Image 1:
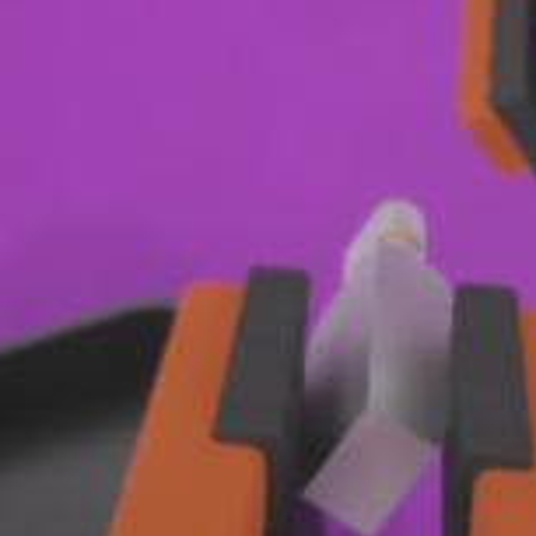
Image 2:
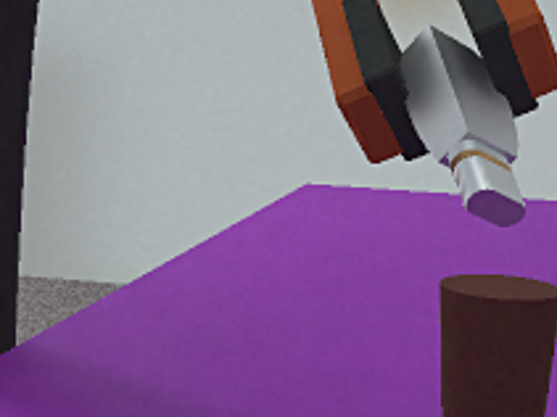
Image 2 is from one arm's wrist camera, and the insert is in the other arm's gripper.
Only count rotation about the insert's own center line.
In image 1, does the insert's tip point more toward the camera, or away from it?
Away
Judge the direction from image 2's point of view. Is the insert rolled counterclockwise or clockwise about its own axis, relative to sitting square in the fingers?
Counterclockwise
